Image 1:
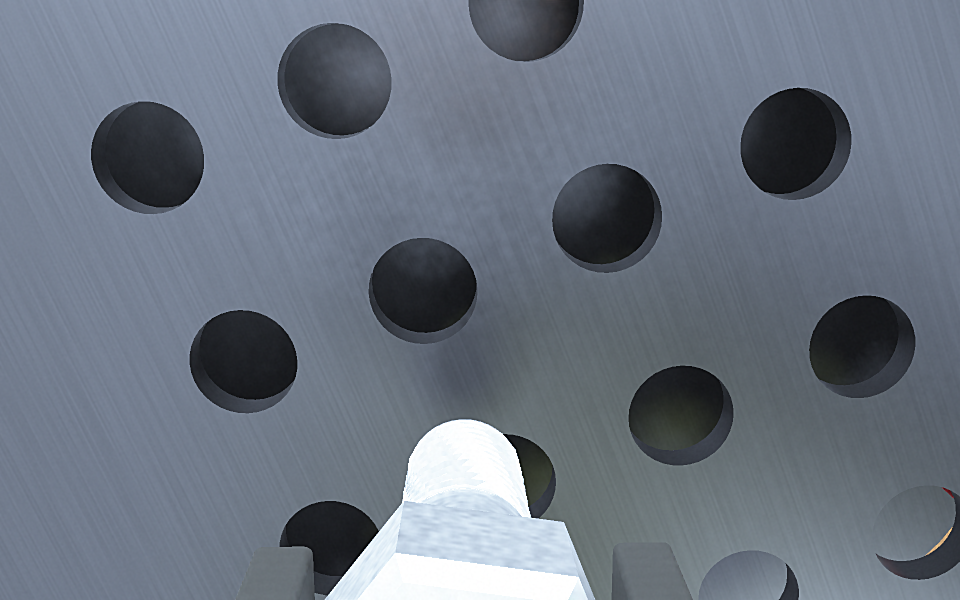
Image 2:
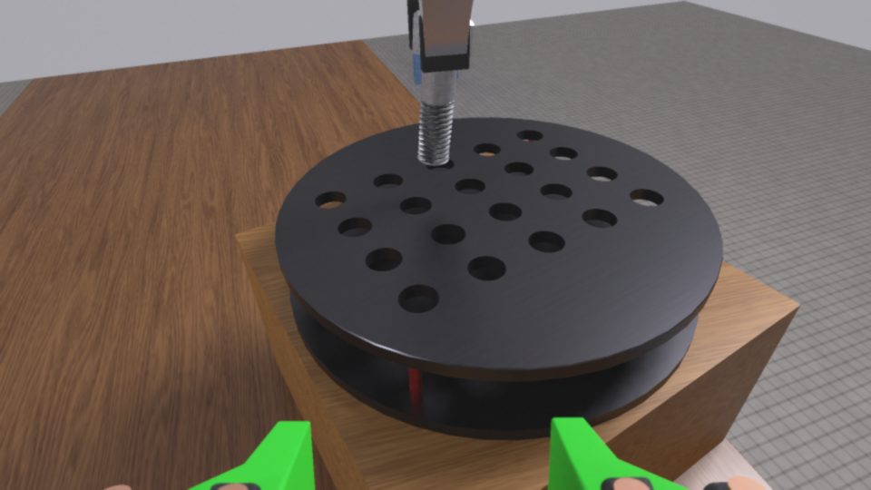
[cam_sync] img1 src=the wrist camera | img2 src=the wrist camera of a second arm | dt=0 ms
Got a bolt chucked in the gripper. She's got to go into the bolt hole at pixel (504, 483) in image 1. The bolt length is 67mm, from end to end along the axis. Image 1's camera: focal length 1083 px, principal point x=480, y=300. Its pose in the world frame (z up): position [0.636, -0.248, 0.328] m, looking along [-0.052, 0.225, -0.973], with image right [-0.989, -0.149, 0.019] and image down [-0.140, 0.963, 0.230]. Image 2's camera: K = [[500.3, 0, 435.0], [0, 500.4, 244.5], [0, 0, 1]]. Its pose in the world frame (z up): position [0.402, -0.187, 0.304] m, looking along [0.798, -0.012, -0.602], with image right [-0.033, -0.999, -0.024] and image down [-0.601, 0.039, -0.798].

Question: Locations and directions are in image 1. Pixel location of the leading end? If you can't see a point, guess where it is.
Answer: x=464, y=472
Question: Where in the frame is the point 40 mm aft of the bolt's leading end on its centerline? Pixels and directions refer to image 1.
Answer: x=464, y=588
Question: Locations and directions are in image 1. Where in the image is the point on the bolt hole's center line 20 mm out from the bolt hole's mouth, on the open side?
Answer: x=509, y=538
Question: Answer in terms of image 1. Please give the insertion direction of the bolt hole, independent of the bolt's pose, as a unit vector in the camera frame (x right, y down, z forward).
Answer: [-0.02, -0.23, 0.97]
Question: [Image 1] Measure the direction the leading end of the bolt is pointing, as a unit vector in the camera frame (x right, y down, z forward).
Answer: [-0.02, -0.14, 0.99]
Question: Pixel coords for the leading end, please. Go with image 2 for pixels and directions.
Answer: x=433, y=159
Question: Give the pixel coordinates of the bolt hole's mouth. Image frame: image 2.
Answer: x=415, y=205
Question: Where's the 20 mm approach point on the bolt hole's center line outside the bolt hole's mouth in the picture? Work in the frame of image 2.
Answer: x=413, y=170
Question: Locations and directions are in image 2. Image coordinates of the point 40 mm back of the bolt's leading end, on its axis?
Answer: x=438, y=78
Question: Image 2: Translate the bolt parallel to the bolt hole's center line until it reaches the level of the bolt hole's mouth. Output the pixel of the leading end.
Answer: x=434, y=196
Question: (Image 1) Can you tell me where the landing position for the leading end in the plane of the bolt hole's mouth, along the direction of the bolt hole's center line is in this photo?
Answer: x=463, y=419
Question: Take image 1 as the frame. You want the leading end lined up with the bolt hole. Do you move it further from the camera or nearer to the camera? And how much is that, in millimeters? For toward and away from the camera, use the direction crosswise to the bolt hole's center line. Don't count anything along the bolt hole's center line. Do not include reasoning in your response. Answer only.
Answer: further, 11 mm
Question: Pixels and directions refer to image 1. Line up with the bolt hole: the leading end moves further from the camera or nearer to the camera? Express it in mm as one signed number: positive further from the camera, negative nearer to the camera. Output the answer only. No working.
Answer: 11
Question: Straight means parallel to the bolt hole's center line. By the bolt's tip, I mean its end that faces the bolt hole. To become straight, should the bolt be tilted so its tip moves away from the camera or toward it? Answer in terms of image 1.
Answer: It should be tilted so its tip moves toward the camera.
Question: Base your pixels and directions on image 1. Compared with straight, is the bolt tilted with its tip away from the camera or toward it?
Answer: It's tilted with its tip away from the camera.
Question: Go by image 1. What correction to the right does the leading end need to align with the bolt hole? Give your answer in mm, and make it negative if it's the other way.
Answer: 6
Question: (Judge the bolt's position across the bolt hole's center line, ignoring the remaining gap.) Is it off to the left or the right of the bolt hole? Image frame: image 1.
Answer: left
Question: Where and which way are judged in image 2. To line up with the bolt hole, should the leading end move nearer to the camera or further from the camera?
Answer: nearer
